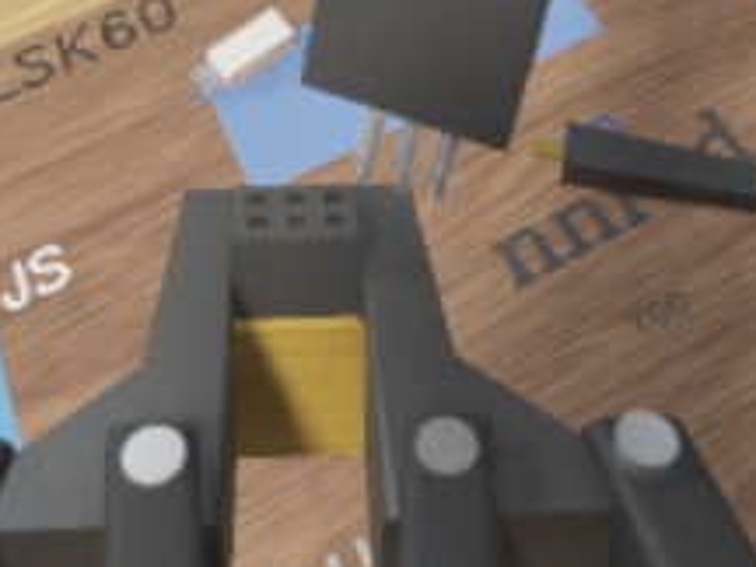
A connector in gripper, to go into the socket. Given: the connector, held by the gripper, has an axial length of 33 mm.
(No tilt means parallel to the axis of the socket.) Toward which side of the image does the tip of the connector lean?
Left

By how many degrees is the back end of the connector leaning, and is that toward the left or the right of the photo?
15°, toward the right.

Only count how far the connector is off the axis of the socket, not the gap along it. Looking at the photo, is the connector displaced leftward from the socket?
No

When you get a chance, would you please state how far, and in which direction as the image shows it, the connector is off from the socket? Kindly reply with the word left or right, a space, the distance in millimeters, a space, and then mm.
right 9.3 mm

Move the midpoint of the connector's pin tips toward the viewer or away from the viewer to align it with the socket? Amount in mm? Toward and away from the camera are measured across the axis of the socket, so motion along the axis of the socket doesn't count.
Toward, 0.7 mm

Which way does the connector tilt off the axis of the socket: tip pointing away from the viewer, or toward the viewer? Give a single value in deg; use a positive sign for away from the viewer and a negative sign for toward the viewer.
-3

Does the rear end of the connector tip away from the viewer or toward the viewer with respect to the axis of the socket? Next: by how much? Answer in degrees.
Away, 3°
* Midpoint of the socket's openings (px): (297, 208)
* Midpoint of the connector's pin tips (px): (397, 179)
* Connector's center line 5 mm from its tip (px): (411, 131)
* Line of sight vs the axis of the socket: 56°
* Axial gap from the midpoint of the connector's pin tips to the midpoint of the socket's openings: 2.5 mm
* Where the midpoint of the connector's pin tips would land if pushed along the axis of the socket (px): (397, 203)
